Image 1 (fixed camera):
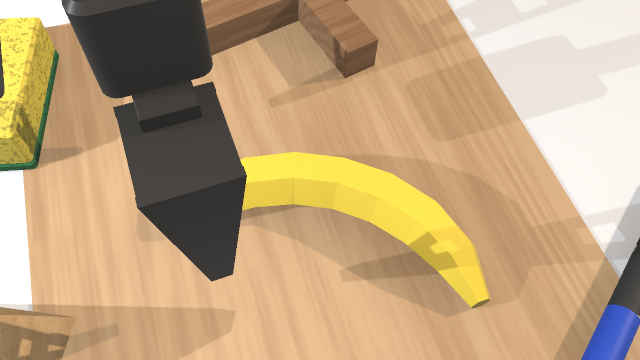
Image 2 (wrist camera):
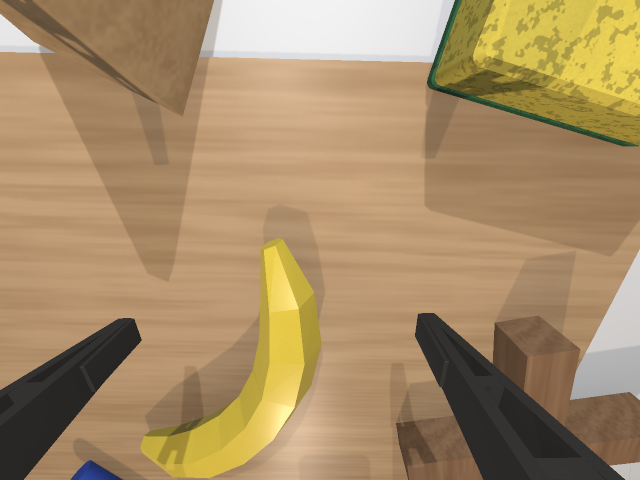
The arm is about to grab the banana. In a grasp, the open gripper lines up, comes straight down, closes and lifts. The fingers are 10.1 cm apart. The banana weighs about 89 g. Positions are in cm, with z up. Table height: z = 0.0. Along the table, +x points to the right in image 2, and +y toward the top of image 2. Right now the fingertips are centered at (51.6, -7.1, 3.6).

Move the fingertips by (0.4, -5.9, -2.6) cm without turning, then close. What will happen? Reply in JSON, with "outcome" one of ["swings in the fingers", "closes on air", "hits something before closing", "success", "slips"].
{"outcome": "success"}

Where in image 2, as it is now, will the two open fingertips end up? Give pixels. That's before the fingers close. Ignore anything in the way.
(205, 384) and (391, 381)

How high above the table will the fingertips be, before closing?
1.0 cm
